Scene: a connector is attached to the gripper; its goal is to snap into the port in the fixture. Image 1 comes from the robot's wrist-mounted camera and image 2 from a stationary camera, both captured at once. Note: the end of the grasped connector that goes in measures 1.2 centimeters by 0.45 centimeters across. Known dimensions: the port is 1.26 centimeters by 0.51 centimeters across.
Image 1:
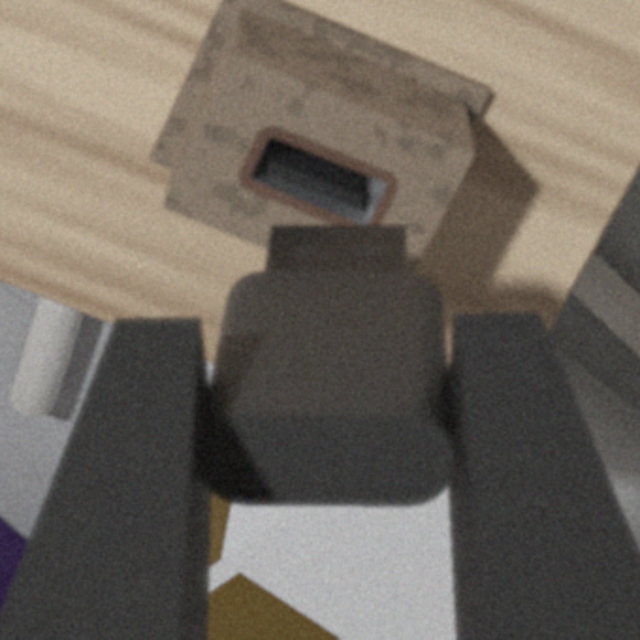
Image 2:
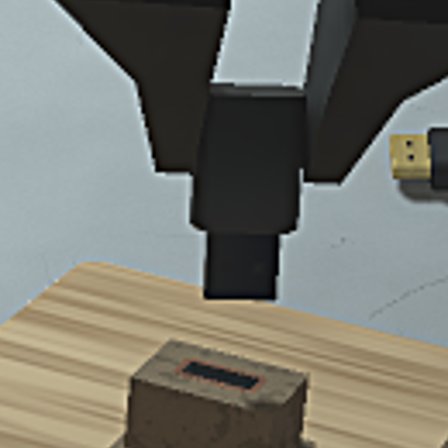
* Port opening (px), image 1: (318, 181)
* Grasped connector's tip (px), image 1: (338, 247)
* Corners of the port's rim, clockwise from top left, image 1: (269, 135), (388, 183), (366, 226), (248, 178)
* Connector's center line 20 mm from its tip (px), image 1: (332, 355)
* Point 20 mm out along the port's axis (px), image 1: (318, 284)
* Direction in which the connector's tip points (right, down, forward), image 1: [0.03, -0.26, 0.97]
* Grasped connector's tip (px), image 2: (239, 296)
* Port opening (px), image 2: (220, 375)
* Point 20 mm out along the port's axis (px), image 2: (232, 265)
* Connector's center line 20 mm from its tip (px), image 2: (246, 180)
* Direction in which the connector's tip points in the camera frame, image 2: [-0.04, 0.96, 0.27]
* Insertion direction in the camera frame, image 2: [-0.08, 0.94, 0.34]
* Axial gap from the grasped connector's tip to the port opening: 14 mm
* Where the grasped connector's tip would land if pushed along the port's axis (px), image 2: (230, 374)
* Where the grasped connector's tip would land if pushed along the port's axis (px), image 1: (336, 175)

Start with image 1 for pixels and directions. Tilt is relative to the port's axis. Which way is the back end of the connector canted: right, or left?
It's canted left.

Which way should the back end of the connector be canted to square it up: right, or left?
It should be canted right.

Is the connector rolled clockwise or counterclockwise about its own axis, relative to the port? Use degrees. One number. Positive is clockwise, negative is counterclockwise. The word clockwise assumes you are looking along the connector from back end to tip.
-25.0

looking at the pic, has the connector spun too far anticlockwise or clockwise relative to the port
anticlockwise

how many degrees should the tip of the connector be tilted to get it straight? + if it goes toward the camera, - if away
+3.9°

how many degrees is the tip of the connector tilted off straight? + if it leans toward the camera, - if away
-3.9°

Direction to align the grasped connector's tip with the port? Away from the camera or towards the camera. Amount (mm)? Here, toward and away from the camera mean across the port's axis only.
1 mm away

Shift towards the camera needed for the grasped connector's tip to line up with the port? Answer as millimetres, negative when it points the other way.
-1
